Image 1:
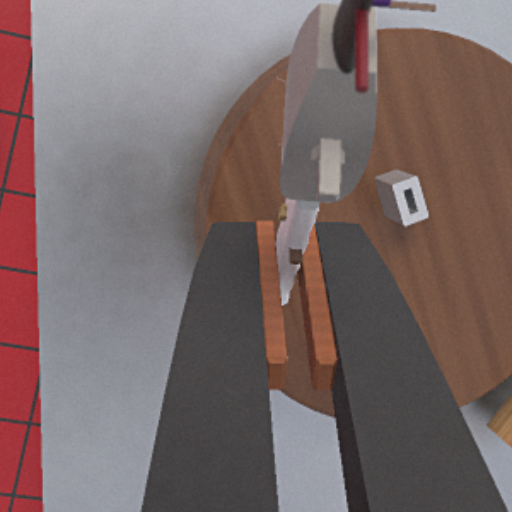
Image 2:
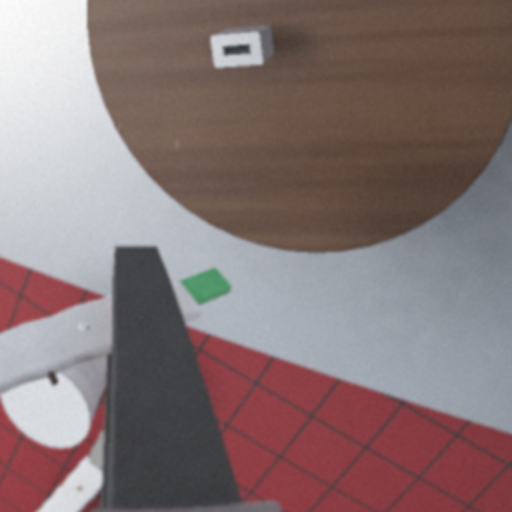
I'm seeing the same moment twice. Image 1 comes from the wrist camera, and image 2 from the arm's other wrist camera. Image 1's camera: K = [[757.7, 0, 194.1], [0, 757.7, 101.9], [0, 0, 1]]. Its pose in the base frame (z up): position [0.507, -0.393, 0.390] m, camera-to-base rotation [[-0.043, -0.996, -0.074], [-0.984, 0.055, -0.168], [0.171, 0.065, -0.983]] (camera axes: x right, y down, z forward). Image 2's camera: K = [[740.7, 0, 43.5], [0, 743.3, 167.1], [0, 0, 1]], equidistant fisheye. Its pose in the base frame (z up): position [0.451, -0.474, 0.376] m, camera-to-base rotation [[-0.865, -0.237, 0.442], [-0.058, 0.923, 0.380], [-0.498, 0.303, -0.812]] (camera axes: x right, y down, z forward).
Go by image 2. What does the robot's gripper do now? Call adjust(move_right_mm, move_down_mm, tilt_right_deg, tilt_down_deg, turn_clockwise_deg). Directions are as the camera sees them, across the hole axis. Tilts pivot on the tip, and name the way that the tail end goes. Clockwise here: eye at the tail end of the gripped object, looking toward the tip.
adjust(-5.4, -29.5, 34, -6, -27)
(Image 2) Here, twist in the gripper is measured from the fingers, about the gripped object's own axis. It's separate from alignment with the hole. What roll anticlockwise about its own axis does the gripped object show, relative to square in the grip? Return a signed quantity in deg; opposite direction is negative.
-6
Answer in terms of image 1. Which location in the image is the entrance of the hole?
[410, 201]
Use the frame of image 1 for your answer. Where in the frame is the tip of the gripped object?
[276, 288]
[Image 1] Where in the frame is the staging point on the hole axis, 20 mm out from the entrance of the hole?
[472, 227]
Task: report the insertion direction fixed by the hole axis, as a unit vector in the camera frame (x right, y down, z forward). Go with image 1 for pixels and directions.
[-0.17, -0.07, 0.98]
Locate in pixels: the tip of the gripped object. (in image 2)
[222, 279]
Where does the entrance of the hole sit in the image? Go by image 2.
[236, 49]
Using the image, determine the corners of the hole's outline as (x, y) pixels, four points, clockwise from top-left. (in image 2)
[222, 45], [249, 43], [251, 54], [223, 56]
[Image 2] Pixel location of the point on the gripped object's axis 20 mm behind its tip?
[101, 326]
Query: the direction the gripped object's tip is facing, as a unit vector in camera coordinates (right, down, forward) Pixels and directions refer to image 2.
[0.90, -0.24, 0.37]
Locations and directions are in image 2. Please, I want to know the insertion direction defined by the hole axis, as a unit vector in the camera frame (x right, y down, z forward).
[0.50, -0.30, 0.81]
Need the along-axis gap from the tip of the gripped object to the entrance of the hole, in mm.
16.7
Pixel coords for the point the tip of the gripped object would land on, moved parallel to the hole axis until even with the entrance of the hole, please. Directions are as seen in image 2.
[253, 234]
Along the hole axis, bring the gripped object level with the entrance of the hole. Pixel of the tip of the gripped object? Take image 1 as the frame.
[249, 258]
